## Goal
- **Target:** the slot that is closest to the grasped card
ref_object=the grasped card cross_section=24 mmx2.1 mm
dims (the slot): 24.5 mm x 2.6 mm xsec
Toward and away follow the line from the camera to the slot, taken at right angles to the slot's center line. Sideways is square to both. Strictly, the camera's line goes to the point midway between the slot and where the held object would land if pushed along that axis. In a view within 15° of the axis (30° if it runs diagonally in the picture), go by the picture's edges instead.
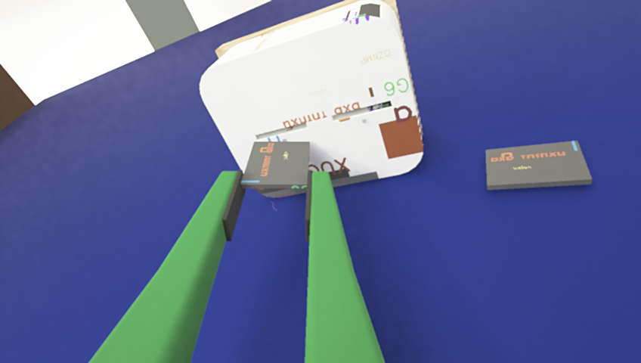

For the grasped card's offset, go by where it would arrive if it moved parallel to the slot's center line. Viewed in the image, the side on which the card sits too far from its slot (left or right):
Right
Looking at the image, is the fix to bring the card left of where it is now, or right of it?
The fix is to bring it left.
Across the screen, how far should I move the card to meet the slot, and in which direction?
2.5 mm to the left
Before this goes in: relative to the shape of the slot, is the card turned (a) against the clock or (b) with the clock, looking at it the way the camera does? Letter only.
b
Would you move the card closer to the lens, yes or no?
Yes
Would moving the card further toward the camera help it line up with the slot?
Yes
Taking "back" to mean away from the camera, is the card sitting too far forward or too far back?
too far back
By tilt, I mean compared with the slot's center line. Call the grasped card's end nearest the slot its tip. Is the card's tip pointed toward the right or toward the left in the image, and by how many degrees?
Toward the left, 6.5°
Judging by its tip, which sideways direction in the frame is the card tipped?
Left
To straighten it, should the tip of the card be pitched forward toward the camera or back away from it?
The tip should be pitched forward toward the camera.
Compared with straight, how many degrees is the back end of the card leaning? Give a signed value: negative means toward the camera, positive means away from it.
-5.1°
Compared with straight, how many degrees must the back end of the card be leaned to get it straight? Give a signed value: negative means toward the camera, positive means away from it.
+5.1°
